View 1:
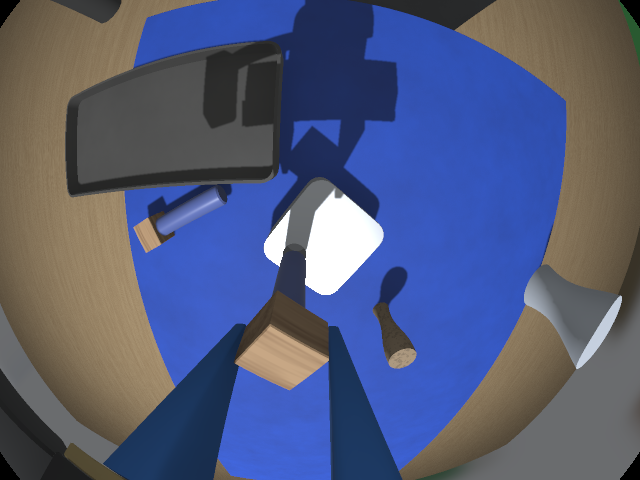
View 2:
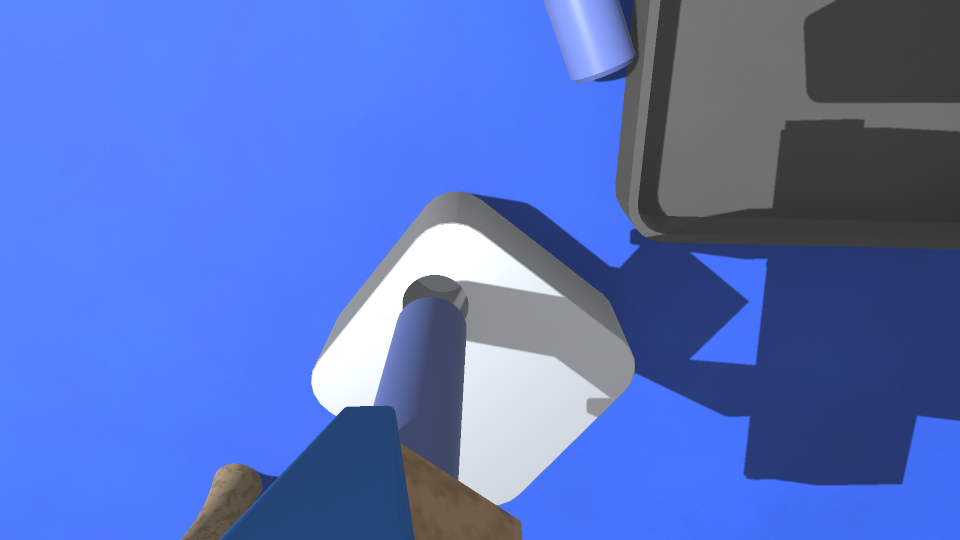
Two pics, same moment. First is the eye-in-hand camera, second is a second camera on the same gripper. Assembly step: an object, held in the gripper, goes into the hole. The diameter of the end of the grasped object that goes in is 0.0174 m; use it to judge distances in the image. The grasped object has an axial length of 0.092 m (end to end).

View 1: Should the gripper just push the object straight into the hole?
Yes. It's lined up and straight, so guide it straight in.
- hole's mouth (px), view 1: [294, 254]
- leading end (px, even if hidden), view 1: [293, 261]
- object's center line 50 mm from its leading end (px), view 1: [288, 301]
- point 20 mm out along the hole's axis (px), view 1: [292, 266]
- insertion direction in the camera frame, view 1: [-0.05, -0.32, 0.95]
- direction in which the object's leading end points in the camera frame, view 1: [-0.05, -0.32, 0.95]
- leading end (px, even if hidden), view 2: [431, 326]
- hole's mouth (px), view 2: [435, 305]
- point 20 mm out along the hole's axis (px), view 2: [429, 340]
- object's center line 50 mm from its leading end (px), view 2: [411, 450]
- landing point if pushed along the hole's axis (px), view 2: [435, 305]
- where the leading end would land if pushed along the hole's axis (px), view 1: [294, 254]
